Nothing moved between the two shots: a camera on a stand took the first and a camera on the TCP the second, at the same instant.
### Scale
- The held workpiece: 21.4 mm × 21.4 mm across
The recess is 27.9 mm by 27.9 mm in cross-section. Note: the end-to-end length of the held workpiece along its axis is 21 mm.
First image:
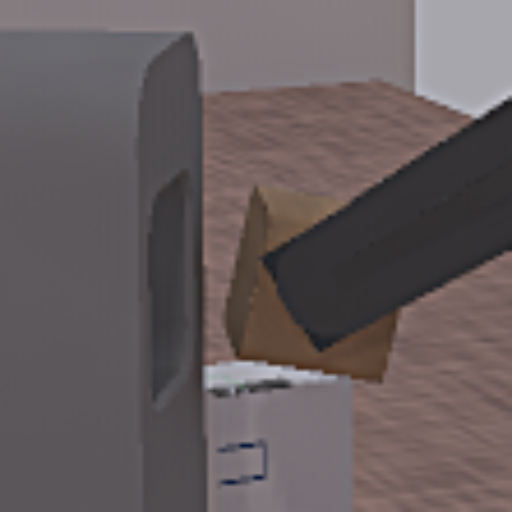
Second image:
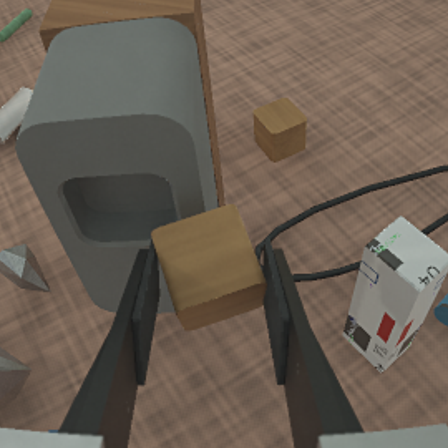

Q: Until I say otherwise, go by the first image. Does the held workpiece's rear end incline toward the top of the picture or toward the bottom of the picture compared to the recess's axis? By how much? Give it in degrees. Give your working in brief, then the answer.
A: Leading end at (245, 270)
10 mm back along its center line: (315, 282)
If it were straight, that would be at (316, 272)
The difference has a component of 10.5 px toward the bottom of the picture
At about 7.03 px/mm, that's 10.5 / 7.03 = 1.5 mm
Its rear end leans asin(1.5 / 10) = 9° that way, so its leading end points toward the top of the picture
Answer: Down, 9 deg
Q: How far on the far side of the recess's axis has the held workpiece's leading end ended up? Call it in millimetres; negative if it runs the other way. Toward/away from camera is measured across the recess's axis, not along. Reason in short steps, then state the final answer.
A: The first image: leading end at (245, 270), recess at (172, 288)
The second image: leading end at (197, 233), recess at (122, 213)
Let g be the gap along the axis, d the offset away from the first image's camera, and s the offset downward in the first image
s ≈ -2.7 mm
In the first image it looks 10.1 mm out along the axis: 0.98 g + 0.2 d = 10.1
In the second image it looks 19.2 mm across the axis (right is positive): 1.0 d + 0.07 s = 19.2
Solving: g = 6.3 mm, d = 19.4 mm
Answer: 19.4
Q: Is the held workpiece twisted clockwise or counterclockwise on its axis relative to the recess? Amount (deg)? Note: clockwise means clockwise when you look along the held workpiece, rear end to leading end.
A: Counterclockwise, 1 deg
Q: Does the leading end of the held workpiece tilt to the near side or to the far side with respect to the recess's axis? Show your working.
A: If it were straight, the held workpiece would be seen about 79° from end-on
It's seen about 99° from end-on
Its rear end leans 99 - 79 = 20° to the far side, so its leading end points to the near side
Answer: Near side
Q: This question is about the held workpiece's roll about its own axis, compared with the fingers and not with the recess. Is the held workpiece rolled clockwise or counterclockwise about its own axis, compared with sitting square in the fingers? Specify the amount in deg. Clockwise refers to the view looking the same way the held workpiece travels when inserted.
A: Counterclockwise, 4 deg
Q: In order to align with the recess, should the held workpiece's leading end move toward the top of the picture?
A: No
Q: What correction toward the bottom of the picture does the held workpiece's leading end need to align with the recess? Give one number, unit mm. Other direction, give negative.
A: 2.7
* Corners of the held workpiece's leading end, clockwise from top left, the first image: (254, 180), (271, 217), (237, 363), (221, 321)
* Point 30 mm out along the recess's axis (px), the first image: (392, 293)
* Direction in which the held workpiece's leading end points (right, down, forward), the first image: [-0.94, -0.19, -0.30]
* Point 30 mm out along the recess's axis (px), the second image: (110, 316)
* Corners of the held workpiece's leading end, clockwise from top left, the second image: (149, 230), (236, 201), (238, 236), (163, 261)
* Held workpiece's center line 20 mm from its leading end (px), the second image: (222, 306)
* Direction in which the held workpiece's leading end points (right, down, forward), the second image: [-0.30, -0.82, 0.48]
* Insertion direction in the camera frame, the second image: [0.01, -0.74, 0.67]
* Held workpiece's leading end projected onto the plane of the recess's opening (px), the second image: (197, 213)
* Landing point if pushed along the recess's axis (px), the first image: (201, 269)
